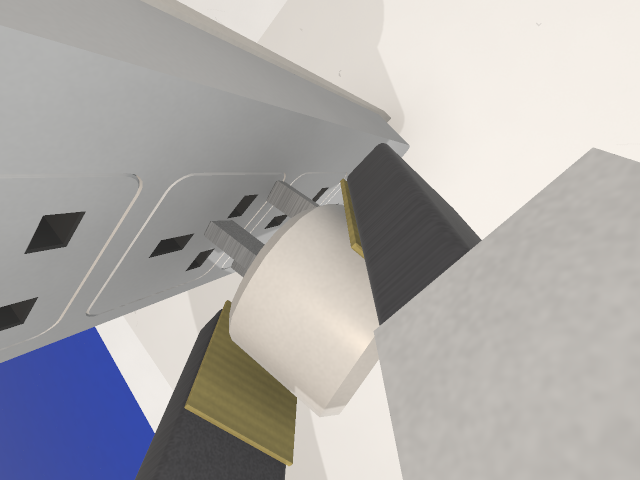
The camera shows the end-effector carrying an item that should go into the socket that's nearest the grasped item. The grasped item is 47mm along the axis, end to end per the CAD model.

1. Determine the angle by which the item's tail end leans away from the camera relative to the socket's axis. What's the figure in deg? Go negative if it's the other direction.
-9
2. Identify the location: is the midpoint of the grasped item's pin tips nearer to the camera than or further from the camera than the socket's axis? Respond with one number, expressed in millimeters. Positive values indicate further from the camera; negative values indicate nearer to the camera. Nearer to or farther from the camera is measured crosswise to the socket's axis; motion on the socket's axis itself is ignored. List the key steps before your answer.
Leading end at (235, 225), socket at (195, 239)
Gap along the axis ≈ 3.2 mm
Pushed straight in, it lands at (228, 216)
Its miss has a component of 0.7 px further from the camera
Scale that way ≈ 1.47 px/mm
Offset = 0.7 / 1.47 = 0.5 mm
=> 0.5
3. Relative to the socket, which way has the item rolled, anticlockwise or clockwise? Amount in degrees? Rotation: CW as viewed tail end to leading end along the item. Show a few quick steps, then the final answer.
Across its leading end, its midline runs from (212, 270) to (260, 177)
Matched to the socket, that would run from (216, 269) to (257, 176)
So it's rolled about 6° clockwise
=> Clockwise, 6 degrees
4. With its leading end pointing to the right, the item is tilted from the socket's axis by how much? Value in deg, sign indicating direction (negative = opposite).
-11
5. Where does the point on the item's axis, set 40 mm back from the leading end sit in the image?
(363, 322)
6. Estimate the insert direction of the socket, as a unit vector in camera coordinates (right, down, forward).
[-0.65, -0.74, 0.18]
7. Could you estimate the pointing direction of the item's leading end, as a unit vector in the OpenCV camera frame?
[-0.78, -0.55, 0.28]
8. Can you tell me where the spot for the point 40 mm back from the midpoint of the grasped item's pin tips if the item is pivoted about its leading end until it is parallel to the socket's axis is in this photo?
(339, 349)
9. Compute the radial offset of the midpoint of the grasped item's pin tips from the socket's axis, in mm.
9.9 mm
